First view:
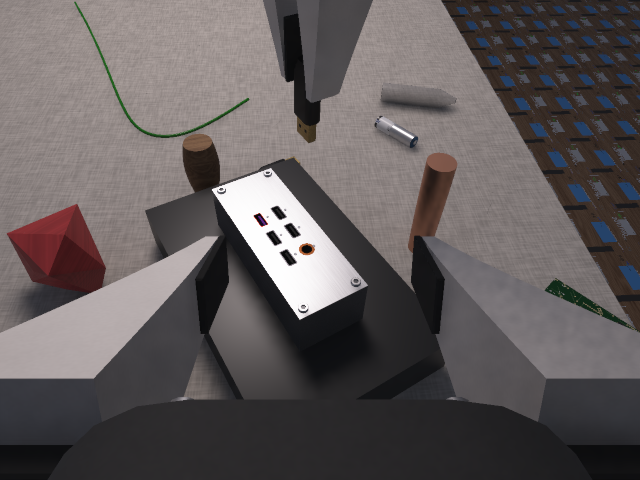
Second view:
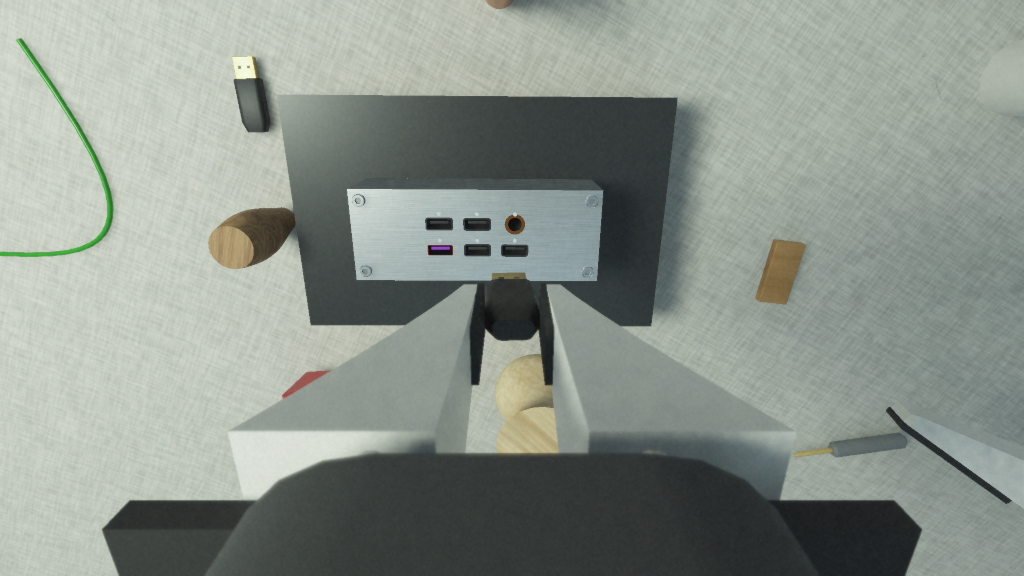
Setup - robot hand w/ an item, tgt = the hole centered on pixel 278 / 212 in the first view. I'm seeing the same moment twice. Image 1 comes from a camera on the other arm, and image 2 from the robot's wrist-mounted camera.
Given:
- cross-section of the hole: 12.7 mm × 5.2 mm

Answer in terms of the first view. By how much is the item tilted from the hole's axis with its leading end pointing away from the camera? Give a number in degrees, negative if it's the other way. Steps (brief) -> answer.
If it were straight, the item would be seen about 54° from end-on
It's seen about 52° from end-on
Its tail end leans 54 - 52 = 2° towards the camera, so its leading end points away from the camera
Answer: 2
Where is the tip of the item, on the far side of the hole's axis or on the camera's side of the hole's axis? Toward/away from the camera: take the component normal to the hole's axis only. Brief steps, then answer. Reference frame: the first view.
The first view: leading end at [306, 136], hole at [278, 212]
The second view: leading end at [508, 278], hole at [439, 224]
Let g be the gap along the axis, d the offset away from the first view's camera, and s the offset to the right in the first view
s ≈ 17.8 mm
In the first view it looks 39.5 mm out along the axis: 0.71 g + 0.7 d - 0.03 s = 39.5
In the second view it looks 30.1 mm across the axis (right is positive): -1.0 d - 0.03 s = 30.1
Solving: g = 86.6 mm, d = -30.6 mm
Answer: camera's side
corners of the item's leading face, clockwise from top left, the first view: [296, 131], [304, 128], [315, 141], [308, 143]
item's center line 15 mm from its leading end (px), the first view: [306, 112]
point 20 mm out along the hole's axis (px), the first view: [277, 191]
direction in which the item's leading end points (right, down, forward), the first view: [-0.04, 0.65, 0.76]
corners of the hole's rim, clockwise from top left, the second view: [426, 219], [451, 219], [451, 229], [427, 229]
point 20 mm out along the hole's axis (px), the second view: [433, 233]
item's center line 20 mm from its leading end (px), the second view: [510, 299]
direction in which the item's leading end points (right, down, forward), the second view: [-0.04, -0.35, 0.93]
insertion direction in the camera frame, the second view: [-0.01, -0.35, 0.94]
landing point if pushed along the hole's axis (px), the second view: [507, 222]
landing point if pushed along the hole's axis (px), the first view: [305, 245]
